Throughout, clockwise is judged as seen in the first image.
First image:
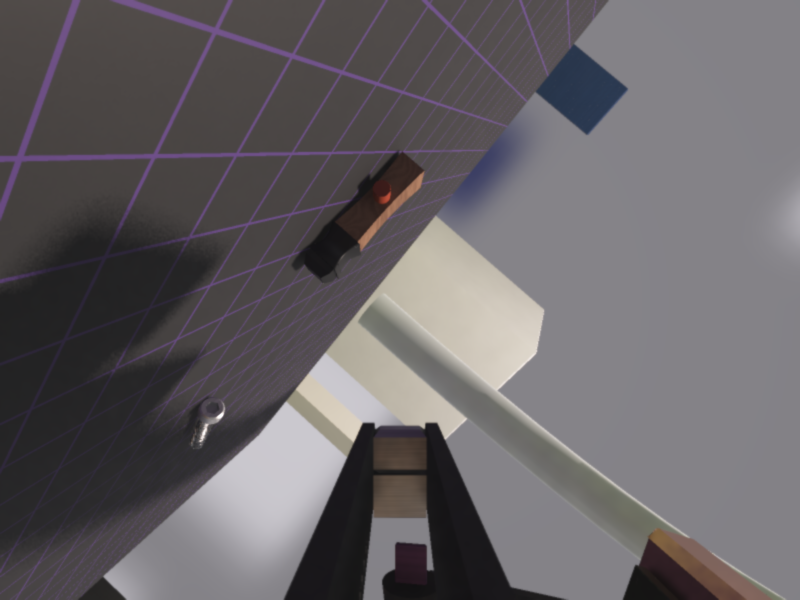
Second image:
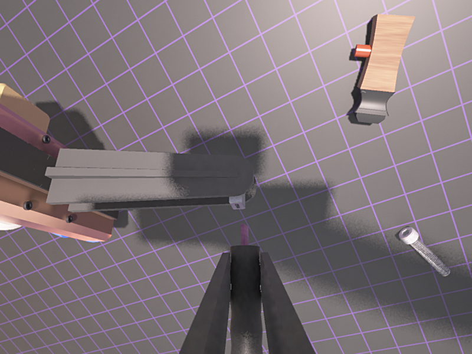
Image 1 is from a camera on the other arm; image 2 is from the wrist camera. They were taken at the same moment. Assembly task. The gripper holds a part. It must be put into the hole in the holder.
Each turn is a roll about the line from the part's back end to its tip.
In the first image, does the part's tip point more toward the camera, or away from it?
toward

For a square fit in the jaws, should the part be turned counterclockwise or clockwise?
counterclockwise
